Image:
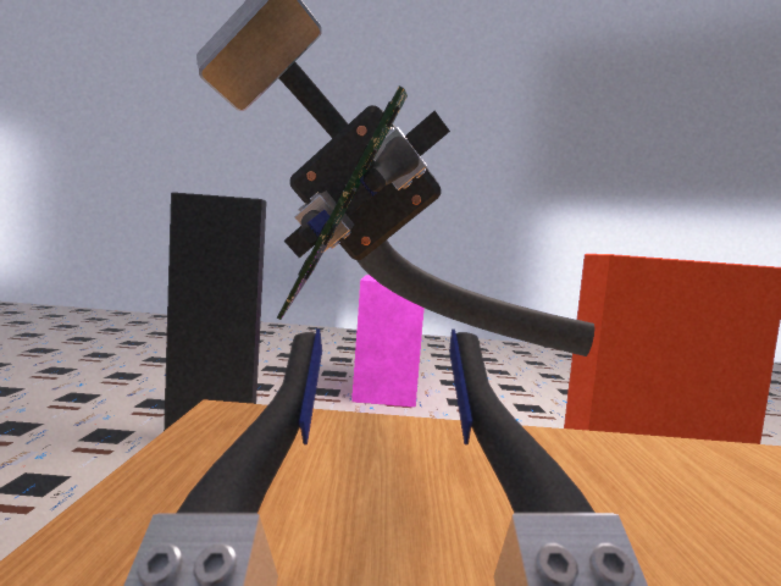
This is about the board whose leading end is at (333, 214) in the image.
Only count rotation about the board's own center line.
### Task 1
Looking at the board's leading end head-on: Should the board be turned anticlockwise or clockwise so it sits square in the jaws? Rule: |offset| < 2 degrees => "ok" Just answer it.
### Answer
Clockwise
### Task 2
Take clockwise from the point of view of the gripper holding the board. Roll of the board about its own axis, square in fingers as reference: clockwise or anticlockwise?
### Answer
Clockwise
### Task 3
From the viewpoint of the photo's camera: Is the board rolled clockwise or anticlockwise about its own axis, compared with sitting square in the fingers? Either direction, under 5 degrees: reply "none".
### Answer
Anticlockwise
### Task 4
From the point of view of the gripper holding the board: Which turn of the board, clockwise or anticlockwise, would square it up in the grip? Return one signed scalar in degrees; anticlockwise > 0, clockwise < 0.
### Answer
21
